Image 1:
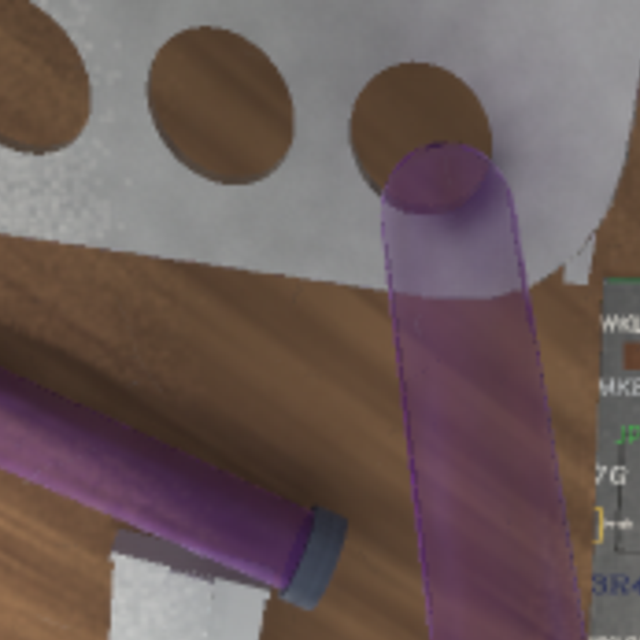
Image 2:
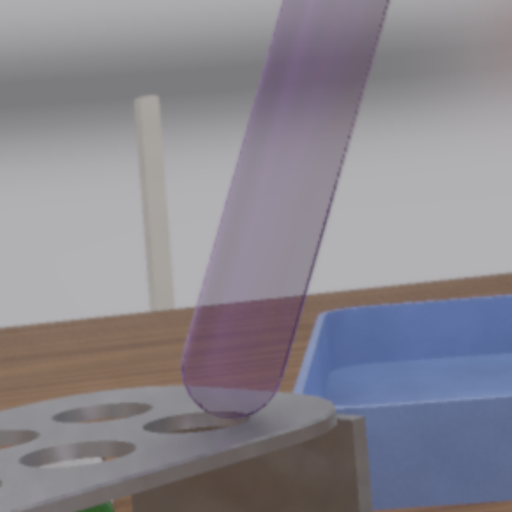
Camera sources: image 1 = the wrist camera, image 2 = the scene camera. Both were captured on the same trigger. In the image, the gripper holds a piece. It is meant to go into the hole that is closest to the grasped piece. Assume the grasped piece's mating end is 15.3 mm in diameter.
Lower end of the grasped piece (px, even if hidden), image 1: (441, 169)
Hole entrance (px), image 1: (421, 142)
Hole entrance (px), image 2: (196, 421)
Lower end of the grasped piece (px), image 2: (218, 414)
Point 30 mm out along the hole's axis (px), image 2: (181, 221)
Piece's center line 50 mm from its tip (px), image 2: (310, 92)
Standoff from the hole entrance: 1 mm
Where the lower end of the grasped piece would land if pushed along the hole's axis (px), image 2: (219, 419)
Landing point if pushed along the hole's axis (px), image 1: (441, 166)

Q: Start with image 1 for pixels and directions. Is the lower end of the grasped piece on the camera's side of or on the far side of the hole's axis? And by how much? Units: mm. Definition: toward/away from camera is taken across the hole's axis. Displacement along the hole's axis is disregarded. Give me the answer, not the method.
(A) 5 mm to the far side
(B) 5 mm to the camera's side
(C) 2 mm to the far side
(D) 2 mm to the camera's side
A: C

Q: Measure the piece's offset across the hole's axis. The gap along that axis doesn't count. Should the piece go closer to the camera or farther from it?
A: Closer

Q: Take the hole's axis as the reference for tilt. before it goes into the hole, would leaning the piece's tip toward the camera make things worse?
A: yes

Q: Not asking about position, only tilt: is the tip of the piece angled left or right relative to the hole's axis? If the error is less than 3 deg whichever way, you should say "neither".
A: Left

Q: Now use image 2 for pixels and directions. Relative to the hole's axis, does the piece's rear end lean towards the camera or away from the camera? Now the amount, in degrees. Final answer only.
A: Towards, 6 deg

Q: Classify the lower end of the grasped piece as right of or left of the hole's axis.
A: Right

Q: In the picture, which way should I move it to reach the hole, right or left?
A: left
